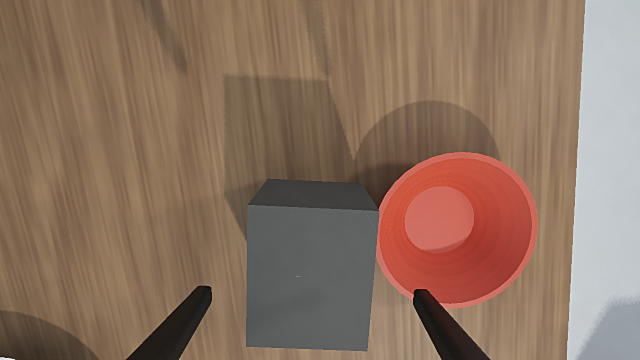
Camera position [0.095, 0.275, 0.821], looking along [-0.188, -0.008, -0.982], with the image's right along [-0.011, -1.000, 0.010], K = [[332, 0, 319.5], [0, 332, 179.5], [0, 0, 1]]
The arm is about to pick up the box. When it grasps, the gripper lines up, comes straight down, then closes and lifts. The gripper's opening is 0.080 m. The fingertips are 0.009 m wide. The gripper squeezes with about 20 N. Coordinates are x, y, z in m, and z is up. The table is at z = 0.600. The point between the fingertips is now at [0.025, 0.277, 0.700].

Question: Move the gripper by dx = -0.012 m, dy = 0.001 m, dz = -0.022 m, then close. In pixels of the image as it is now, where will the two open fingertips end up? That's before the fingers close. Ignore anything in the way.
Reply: [225, 294] and [396, 296]

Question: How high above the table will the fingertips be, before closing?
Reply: 0.078 m

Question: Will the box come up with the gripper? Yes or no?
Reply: No
